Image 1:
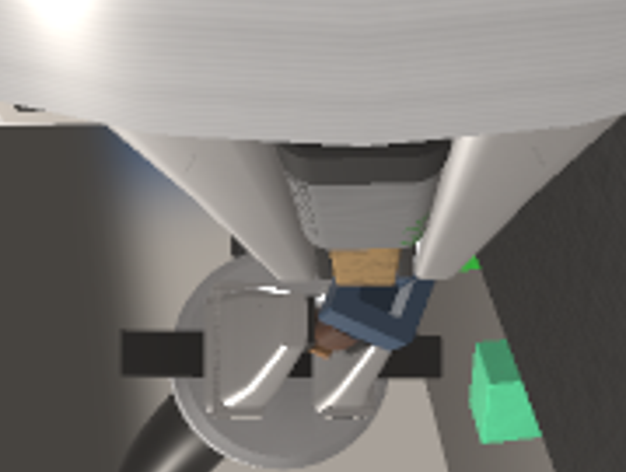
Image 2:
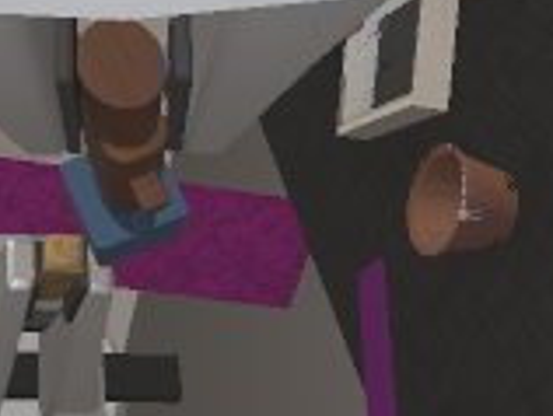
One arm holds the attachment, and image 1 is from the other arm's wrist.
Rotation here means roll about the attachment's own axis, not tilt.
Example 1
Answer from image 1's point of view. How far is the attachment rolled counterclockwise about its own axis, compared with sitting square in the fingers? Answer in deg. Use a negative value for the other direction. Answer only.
-23
